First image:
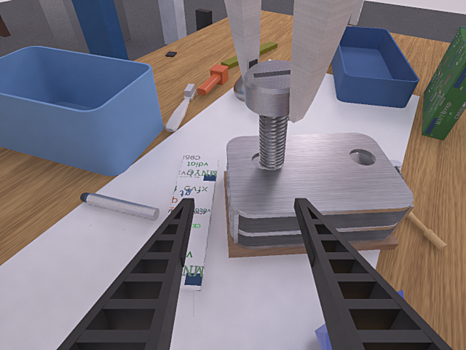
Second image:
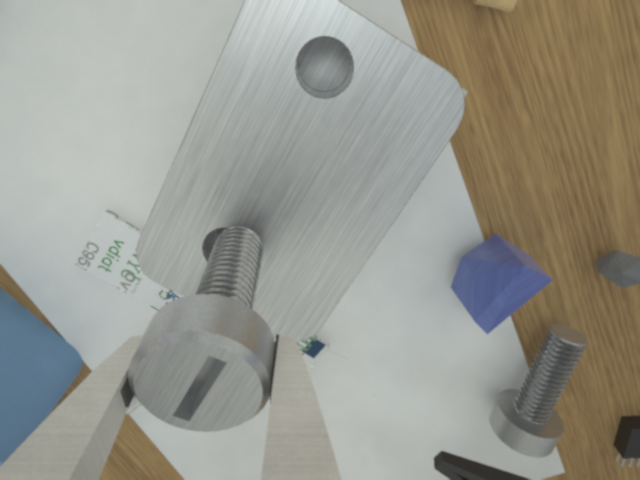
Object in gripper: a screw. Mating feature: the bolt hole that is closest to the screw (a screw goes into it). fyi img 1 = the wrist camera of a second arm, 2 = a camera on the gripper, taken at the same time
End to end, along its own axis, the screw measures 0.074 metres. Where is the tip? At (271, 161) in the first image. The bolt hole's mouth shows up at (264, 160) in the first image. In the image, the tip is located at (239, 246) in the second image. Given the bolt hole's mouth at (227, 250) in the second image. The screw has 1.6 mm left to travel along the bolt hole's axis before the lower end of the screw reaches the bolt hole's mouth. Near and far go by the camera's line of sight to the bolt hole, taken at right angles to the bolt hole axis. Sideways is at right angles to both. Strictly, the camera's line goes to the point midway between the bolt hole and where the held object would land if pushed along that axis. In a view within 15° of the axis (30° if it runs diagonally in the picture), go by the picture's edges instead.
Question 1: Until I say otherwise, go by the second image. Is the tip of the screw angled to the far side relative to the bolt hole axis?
no

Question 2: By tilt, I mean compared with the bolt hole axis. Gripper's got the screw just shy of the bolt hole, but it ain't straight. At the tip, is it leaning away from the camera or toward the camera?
Toward

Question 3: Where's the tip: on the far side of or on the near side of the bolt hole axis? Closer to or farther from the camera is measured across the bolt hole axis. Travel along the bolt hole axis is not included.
near side

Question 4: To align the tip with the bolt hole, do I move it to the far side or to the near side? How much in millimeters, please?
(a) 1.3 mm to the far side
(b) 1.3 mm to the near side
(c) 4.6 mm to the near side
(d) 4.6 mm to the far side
d

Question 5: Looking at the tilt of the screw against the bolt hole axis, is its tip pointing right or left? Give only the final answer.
left

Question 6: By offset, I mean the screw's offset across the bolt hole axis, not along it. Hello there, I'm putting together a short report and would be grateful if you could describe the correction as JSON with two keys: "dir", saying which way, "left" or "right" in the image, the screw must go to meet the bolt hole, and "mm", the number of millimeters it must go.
{"dir": "left", "mm": 4.3}

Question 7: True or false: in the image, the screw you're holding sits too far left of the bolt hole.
False

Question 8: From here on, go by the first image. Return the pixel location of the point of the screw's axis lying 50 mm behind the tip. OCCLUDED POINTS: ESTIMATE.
(274, 108)

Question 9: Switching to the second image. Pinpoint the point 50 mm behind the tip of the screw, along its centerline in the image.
(216, 329)

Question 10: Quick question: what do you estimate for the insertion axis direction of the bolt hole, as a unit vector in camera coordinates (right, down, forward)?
[0.00, -0.41, 0.91]

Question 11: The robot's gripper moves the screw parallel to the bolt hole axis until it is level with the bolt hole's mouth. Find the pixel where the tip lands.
(240, 244)

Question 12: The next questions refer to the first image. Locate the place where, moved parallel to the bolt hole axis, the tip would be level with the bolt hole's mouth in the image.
(271, 163)
